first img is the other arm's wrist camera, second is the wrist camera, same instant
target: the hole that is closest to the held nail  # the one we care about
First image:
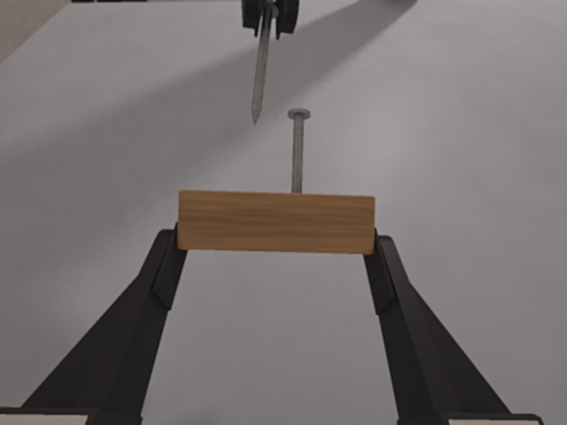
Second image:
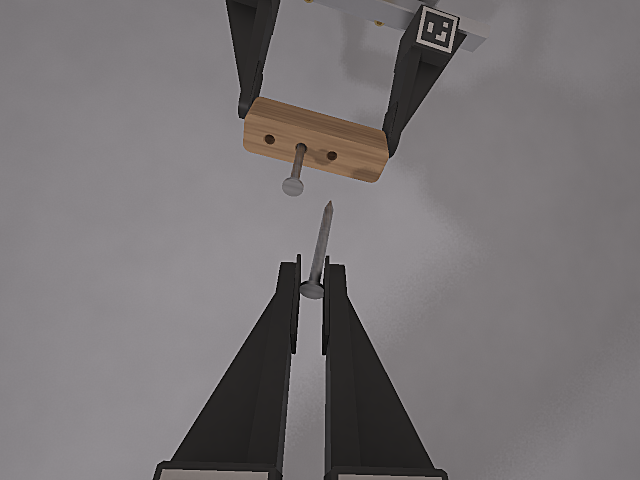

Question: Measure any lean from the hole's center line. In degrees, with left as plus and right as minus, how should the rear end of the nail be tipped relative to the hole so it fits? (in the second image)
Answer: -4.8°

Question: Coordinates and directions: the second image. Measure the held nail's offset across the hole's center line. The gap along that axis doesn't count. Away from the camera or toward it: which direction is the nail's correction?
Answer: Toward the camera.

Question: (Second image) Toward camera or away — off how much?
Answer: 4.0 mm away from the camera.

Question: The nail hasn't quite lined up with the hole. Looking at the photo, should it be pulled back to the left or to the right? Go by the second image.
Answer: It should be pulled back to the left.
